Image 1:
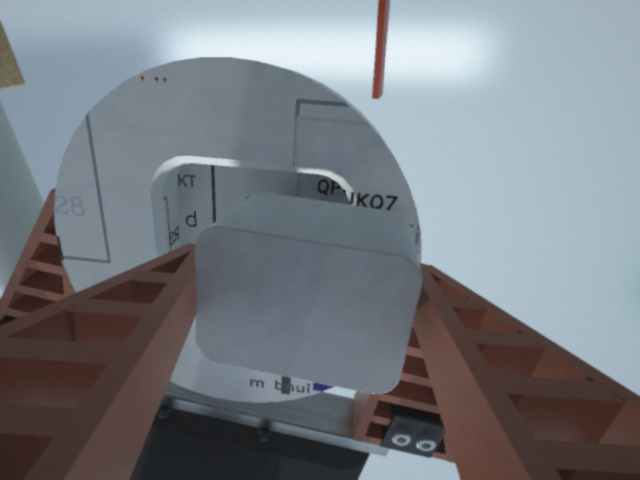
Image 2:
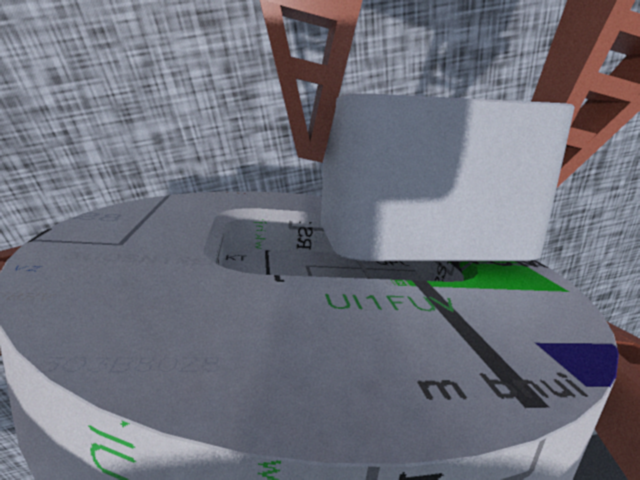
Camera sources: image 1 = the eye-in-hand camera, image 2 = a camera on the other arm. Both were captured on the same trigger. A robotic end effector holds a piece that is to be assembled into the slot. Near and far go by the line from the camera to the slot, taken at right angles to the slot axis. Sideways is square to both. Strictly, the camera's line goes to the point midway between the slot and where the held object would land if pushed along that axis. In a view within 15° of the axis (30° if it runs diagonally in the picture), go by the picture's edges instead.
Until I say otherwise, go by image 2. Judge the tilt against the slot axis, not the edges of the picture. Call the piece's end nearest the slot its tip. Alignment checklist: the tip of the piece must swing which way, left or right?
left

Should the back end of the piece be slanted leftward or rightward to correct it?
It should be slanted rightward.

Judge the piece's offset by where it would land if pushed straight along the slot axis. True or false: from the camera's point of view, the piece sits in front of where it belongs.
False

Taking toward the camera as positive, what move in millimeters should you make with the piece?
4 mm

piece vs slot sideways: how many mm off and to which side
17 mm, right

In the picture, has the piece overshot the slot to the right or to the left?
It has overshot to the right.
